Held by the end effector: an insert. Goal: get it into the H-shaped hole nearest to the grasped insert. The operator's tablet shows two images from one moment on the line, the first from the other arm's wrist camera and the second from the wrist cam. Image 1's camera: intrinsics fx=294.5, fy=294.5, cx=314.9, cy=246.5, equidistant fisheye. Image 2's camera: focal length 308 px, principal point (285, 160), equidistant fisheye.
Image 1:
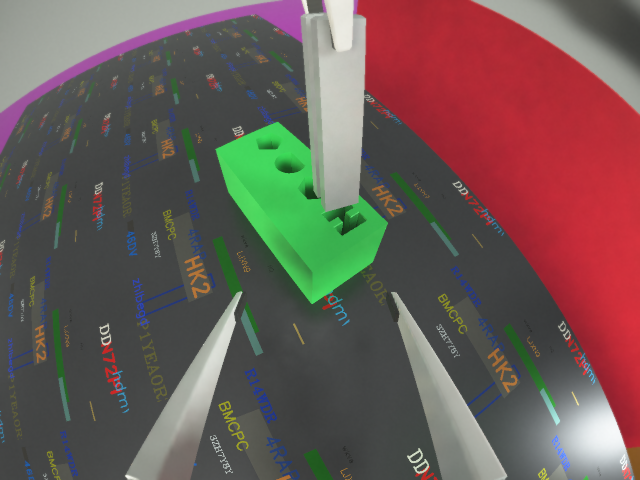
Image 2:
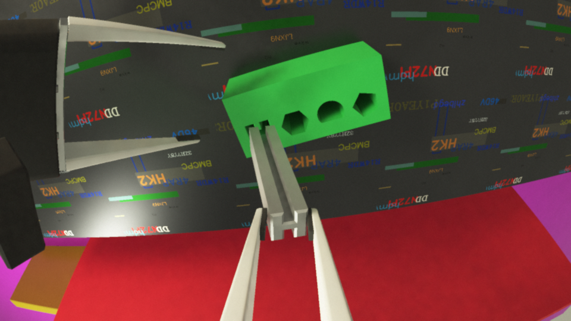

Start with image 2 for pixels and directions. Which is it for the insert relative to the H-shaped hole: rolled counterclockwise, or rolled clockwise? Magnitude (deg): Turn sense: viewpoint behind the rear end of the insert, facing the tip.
clockwise, 16.5°
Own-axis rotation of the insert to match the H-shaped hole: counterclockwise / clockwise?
counterclockwise
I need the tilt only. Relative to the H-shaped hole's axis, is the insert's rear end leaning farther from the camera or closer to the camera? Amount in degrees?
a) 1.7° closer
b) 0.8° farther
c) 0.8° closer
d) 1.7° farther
a
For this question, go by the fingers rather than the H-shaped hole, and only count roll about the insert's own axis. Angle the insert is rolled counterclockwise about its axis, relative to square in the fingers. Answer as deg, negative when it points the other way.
-0.2
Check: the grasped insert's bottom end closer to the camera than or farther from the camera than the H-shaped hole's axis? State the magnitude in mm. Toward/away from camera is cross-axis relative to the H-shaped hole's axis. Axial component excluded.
closer, 7.1 mm
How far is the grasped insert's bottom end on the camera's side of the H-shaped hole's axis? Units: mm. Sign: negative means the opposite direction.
7.1
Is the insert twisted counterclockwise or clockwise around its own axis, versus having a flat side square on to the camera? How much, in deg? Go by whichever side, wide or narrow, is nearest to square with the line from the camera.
clockwise, 12.6°
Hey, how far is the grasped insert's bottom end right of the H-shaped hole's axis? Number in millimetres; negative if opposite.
1.5
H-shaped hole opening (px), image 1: (344, 216)
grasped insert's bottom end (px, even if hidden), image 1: (335, 198)
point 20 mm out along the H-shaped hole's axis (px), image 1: (347, 196)
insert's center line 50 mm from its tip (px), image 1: (334, 122)
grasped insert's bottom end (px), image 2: (262, 137)
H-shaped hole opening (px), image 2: (260, 133)
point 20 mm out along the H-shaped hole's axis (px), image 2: (259, 144)
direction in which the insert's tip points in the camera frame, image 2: [-0.21, -0.53, 0.82]
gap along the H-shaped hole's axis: 19.3 mm
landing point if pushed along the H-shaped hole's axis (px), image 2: (262, 126)
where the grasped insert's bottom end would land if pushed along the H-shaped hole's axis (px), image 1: (333, 217)
